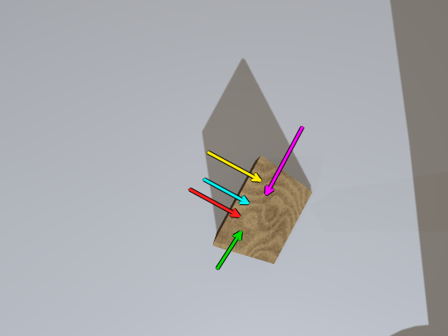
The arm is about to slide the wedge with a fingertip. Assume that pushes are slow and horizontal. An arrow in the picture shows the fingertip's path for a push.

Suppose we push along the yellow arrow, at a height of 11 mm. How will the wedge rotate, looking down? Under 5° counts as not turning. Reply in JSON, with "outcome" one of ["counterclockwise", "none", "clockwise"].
{"outcome": "clockwise"}
